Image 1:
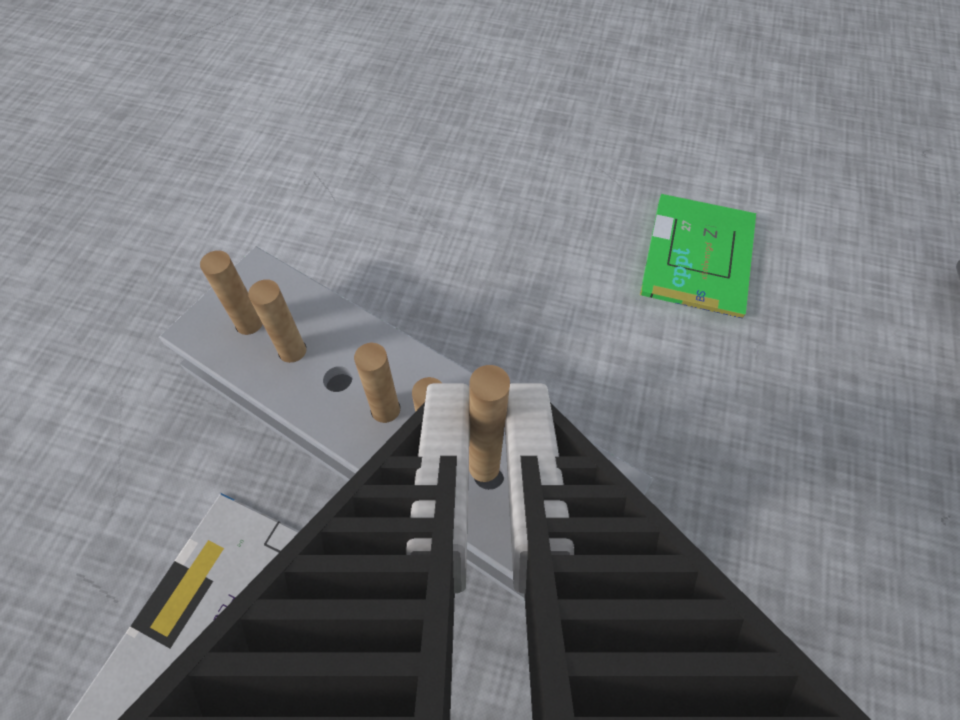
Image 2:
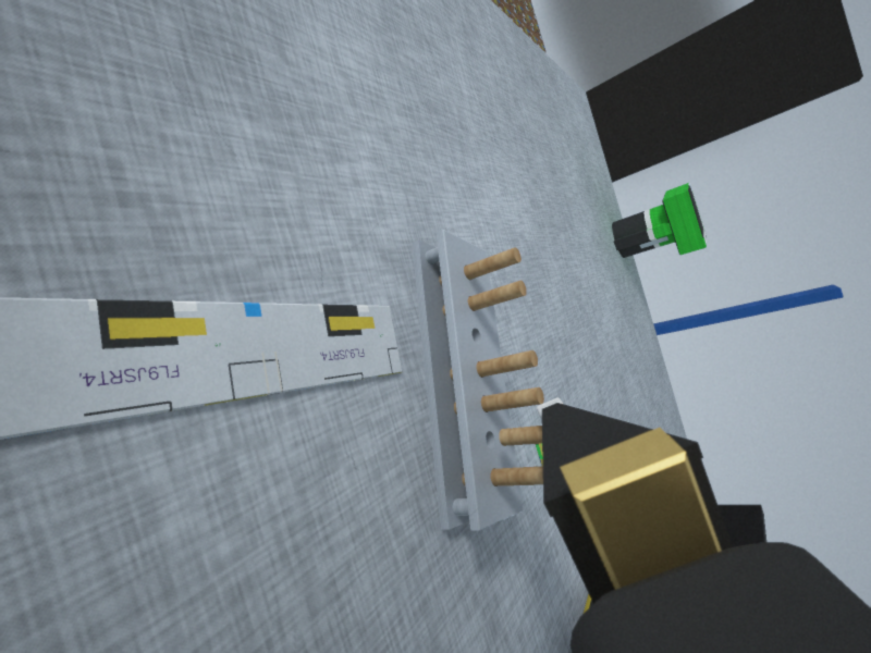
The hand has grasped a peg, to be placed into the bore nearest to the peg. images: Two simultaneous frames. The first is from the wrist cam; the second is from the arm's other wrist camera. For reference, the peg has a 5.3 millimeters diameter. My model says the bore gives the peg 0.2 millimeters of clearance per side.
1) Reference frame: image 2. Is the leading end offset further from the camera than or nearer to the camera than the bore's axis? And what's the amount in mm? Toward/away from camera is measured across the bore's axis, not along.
1.1 mm nearer
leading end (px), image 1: (484, 466)
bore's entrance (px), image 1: (489, 474)
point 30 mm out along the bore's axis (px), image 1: (491, 400)
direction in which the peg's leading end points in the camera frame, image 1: [-0.02, 0.50, 0.87]
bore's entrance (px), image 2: (490, 439)
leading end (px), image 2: (503, 437)
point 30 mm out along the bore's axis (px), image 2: (579, 431)
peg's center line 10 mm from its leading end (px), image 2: (532, 435)
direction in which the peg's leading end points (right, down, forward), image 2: [-0.79, 0.21, 0.57]
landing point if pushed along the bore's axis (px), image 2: (488, 438)
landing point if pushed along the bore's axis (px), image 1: (484, 477)
